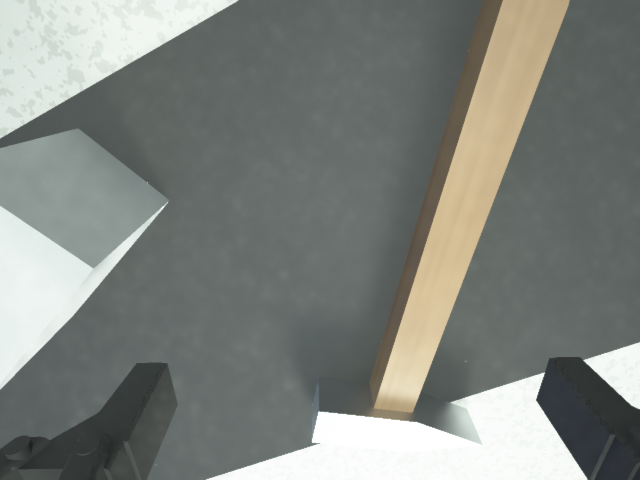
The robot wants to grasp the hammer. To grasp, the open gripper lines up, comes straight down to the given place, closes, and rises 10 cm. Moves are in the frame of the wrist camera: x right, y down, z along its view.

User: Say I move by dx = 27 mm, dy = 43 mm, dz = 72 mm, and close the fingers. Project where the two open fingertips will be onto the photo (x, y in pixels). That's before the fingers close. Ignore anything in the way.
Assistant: (287, 414) and (508, 411)

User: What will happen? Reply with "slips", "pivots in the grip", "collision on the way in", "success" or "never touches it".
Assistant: success

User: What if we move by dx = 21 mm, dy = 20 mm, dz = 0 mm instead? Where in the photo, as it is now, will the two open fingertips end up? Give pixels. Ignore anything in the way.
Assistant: (243, 452) and (612, 448)

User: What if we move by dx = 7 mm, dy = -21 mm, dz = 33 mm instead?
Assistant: (226, 296) and (509, 292)
